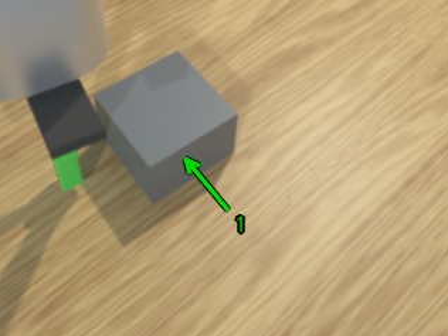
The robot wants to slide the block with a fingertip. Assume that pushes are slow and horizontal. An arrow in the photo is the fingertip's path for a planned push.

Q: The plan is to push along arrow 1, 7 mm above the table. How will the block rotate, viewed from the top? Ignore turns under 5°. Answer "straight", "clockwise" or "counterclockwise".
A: straight
